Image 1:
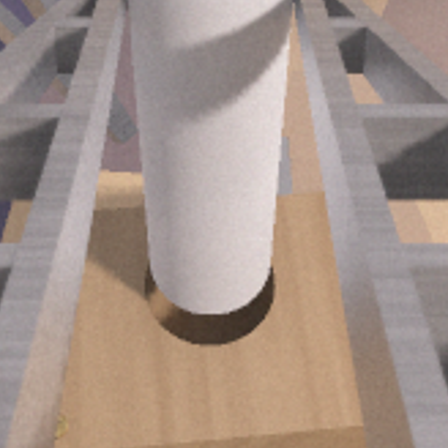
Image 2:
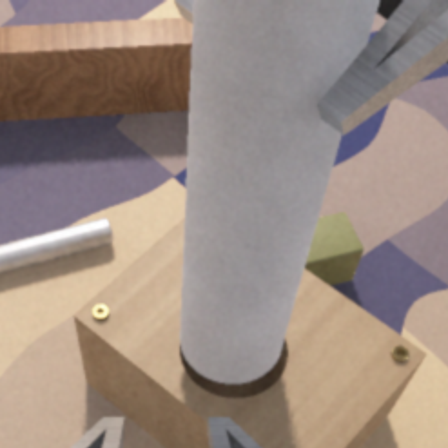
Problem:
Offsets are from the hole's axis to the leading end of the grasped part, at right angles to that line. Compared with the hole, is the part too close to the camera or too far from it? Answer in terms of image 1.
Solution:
Too far
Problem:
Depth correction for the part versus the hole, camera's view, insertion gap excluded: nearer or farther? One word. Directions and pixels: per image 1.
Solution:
nearer
